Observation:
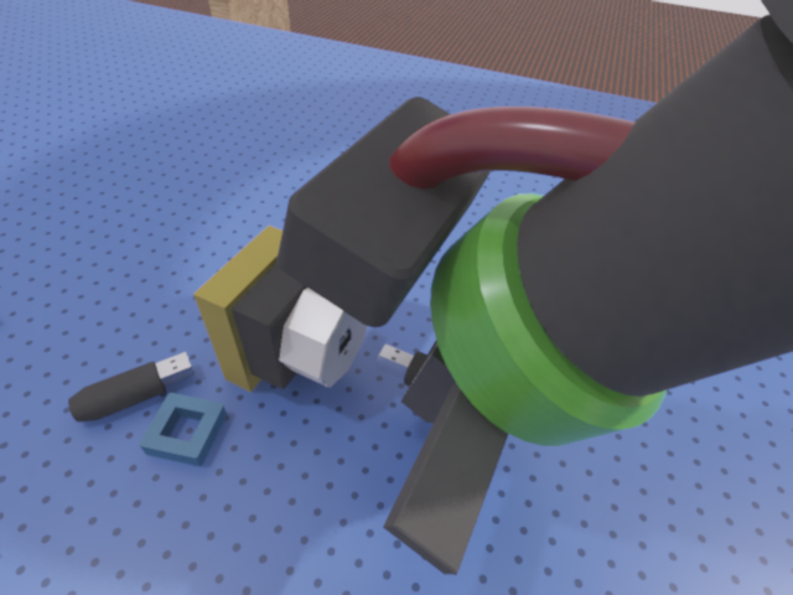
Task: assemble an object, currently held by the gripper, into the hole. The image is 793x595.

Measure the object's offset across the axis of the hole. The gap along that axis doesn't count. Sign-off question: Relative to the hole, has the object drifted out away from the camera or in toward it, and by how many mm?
Out away from the camera, 12.3 mm
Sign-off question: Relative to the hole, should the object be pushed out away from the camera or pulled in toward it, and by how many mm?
In toward the camera, 12.3 mm
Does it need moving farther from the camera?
No.
